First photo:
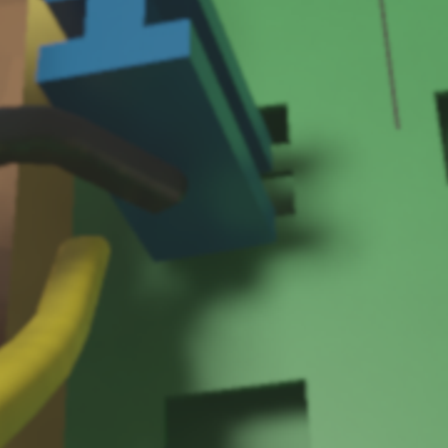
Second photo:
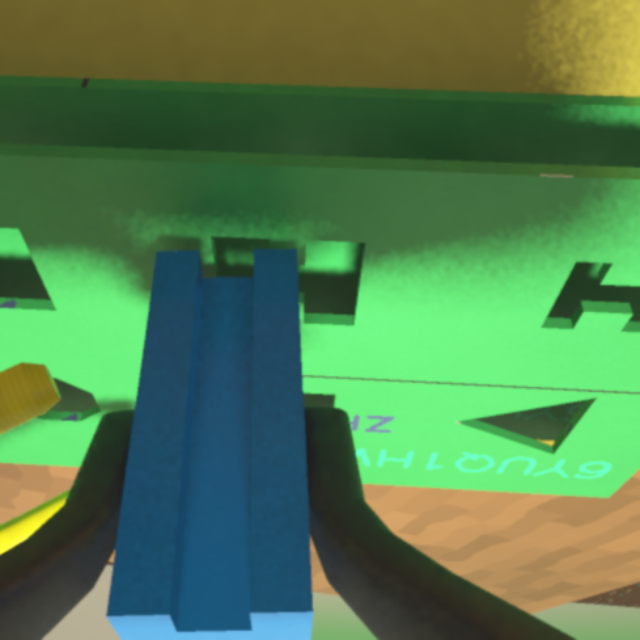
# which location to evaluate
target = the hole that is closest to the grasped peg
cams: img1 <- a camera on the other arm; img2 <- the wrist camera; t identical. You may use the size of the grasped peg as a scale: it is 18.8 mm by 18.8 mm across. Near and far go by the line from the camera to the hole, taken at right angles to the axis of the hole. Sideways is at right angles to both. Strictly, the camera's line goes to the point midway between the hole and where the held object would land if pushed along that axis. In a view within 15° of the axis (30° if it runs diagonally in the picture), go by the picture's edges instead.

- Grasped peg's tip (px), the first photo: (214, 200)
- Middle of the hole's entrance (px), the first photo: (226, 165)
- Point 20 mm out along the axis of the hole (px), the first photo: (199, 96)
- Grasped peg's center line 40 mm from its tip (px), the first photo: (127, 33)
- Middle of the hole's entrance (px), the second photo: (287, 284)
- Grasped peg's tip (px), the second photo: (230, 293)
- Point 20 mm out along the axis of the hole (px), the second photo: (279, 410)
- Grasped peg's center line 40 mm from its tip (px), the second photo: (219, 593)
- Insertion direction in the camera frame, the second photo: [0.06, -0.78, 0.62]
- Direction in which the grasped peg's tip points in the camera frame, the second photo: [-0.02, -0.73, 0.68]
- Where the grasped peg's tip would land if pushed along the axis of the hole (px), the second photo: (233, 275)
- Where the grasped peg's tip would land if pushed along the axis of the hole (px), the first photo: (218, 210)
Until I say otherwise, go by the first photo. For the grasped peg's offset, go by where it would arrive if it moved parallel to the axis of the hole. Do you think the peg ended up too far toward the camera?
Yes
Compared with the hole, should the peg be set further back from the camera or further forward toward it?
Further back
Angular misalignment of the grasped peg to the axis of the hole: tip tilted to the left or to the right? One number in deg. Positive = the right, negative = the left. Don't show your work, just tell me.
+3
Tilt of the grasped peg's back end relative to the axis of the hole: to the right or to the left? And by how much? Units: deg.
Left, 3°
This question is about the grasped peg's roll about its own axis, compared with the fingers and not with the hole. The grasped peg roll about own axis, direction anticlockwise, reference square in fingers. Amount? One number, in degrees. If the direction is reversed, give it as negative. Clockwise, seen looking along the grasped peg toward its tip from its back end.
0
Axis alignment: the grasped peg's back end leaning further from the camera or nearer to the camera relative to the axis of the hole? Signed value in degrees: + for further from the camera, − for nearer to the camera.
+6
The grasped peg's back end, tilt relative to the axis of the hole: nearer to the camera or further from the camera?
Further
